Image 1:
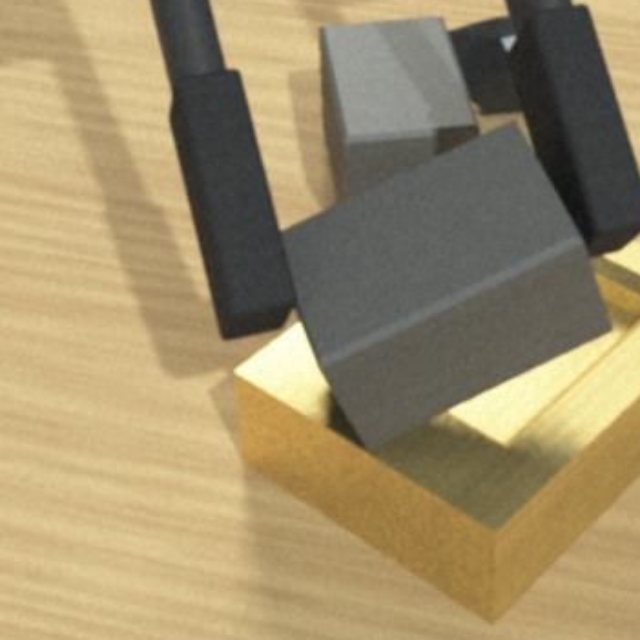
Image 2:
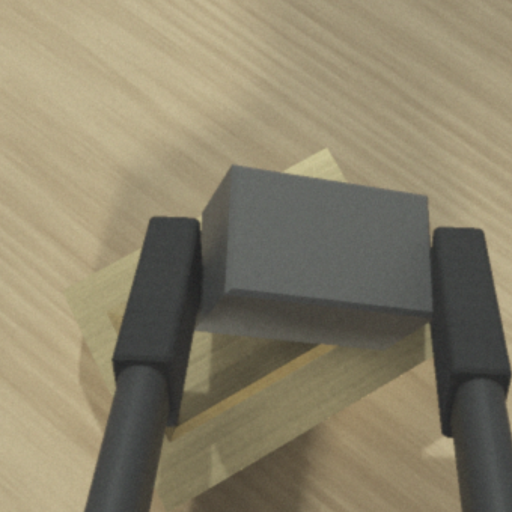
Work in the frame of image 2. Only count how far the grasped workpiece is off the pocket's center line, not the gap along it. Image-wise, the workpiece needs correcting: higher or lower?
Lower
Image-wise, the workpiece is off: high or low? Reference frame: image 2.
High
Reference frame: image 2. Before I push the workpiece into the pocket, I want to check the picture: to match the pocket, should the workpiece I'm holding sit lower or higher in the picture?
lower
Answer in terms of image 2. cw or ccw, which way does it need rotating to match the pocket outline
ccw
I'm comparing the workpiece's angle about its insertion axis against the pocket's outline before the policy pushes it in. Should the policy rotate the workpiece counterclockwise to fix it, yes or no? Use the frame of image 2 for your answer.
Yes.
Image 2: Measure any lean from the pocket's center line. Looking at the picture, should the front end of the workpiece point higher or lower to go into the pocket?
higher
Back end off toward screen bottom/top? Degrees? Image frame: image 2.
Toward screen top, 10°
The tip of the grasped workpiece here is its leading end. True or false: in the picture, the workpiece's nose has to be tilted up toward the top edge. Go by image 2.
True
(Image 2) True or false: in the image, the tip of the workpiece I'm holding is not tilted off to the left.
False
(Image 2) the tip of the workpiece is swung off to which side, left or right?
left
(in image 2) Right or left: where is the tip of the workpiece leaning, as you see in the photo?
left
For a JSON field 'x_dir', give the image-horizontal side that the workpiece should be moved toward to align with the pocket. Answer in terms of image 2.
left
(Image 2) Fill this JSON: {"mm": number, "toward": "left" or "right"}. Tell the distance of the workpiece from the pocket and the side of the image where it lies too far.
{"mm": 11.4, "toward": "right"}
